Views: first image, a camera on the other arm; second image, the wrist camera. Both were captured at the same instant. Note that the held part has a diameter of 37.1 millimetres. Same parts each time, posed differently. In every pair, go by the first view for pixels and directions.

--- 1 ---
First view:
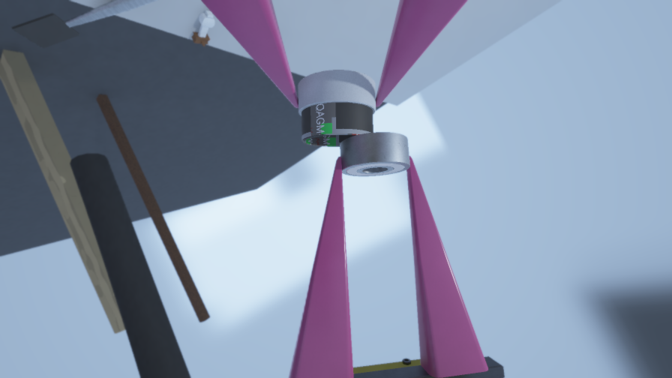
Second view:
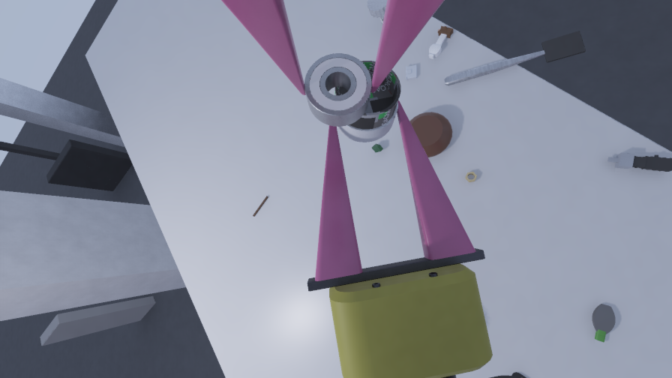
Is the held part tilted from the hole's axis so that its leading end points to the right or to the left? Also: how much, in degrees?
Left, 2 deg
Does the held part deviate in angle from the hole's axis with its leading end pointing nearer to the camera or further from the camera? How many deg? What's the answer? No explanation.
Further, 8 deg
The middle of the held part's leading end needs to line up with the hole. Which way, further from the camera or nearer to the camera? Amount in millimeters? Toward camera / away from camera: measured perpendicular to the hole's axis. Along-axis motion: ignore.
Further, 4.9 mm
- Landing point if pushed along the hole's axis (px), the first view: (373, 138)

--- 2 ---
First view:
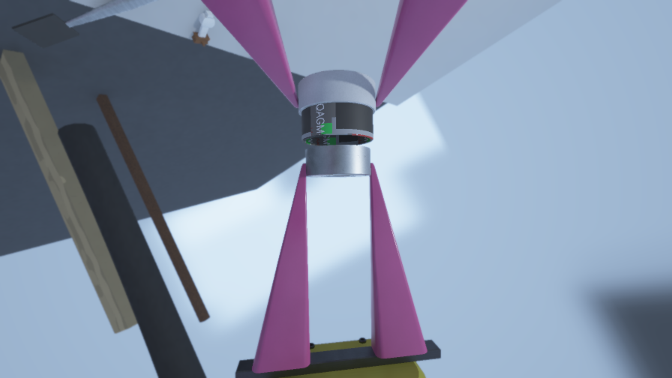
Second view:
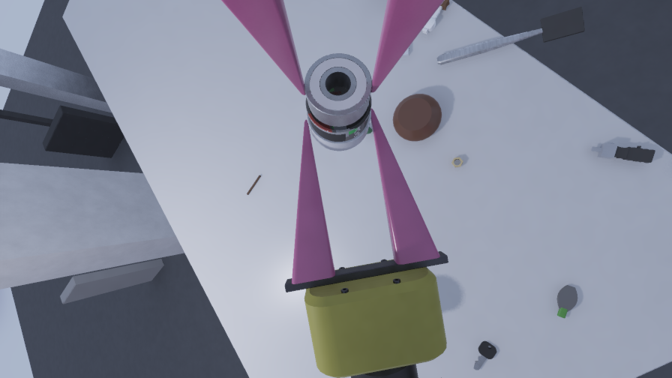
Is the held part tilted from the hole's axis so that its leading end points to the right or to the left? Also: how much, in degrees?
0 deg
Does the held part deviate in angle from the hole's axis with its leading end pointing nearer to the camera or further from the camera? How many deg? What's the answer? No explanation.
0 deg
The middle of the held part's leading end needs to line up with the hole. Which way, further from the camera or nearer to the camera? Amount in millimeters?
0.0 mm
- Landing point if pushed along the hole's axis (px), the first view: (337, 141)

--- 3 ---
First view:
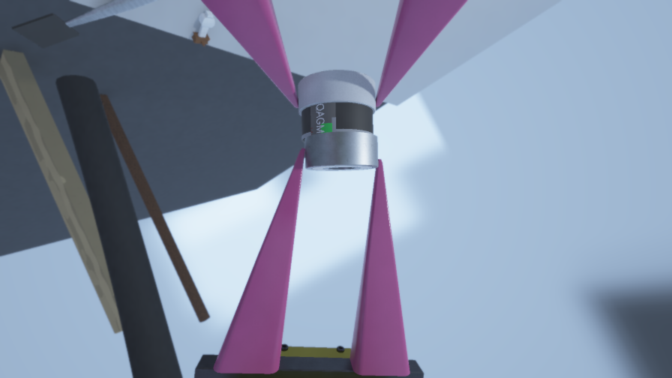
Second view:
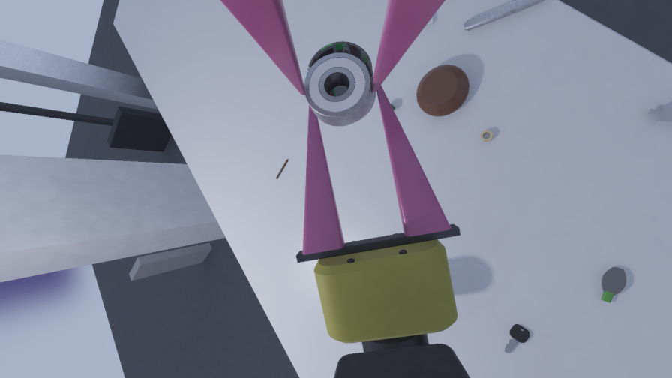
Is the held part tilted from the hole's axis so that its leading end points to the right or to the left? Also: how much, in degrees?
0 deg
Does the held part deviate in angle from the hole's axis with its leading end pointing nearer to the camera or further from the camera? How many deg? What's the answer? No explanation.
0 deg
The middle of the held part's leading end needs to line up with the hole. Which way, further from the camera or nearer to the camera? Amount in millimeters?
Further, 16.8 mm
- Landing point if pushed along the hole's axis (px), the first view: (341, 135)

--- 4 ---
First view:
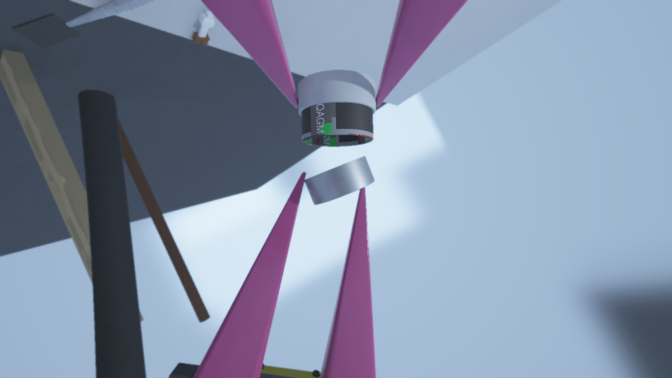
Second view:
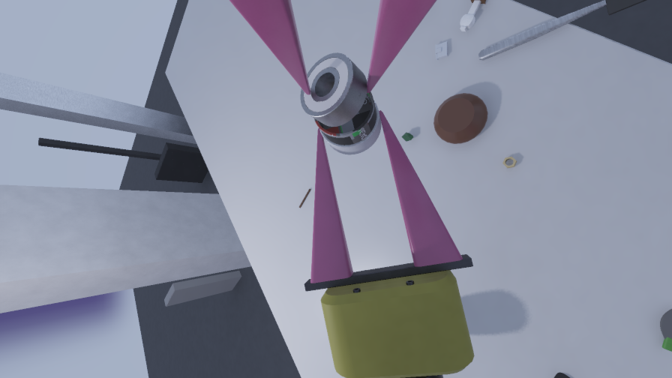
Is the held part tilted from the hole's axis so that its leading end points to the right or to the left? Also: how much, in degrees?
Left, 21 deg
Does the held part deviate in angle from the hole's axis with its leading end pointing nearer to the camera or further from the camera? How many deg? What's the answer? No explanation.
Nearer, 4 deg
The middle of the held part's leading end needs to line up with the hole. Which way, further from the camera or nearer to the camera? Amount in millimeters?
Further, 3.0 mm
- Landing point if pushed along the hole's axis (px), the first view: (334, 140)

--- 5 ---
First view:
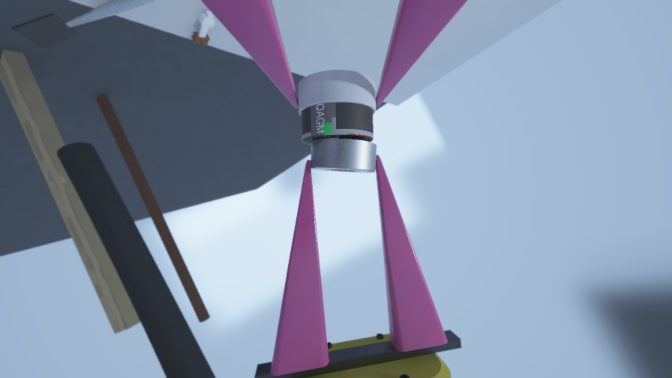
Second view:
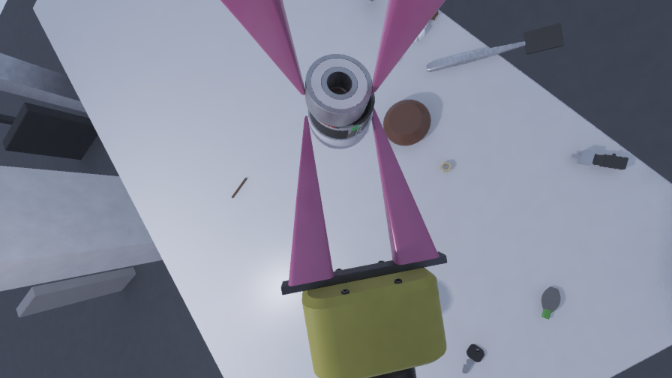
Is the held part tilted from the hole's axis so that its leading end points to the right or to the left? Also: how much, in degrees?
Right, 5 deg
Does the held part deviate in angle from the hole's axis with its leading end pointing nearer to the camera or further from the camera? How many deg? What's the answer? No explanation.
Nearer, 1 deg
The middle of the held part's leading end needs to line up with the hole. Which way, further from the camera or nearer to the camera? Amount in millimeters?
Further, 1.0 mm
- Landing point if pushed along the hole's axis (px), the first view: (344, 140)
